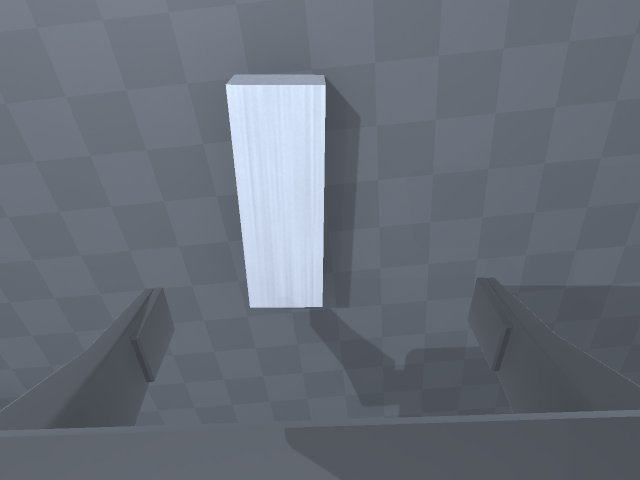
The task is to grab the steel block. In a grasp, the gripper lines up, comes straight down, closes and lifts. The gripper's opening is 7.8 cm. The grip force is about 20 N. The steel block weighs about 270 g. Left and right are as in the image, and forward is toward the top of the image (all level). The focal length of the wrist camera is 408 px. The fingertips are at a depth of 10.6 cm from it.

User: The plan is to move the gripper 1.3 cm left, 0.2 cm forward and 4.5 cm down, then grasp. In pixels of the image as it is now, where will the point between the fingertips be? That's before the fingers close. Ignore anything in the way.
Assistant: [281, 213]

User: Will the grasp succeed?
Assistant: Yes.

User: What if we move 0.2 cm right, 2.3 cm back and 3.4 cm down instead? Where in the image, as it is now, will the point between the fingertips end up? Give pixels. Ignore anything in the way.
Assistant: [325, 289]

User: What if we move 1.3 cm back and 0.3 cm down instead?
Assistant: [320, 333]

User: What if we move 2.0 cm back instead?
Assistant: [320, 357]

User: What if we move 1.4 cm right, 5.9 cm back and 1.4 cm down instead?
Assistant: [358, 402]

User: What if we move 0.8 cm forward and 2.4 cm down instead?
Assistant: [319, 229]

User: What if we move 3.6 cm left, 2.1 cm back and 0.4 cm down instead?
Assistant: [195, 351]

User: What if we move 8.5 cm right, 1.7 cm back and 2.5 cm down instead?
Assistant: [573, 291]

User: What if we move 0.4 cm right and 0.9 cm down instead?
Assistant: [334, 282]
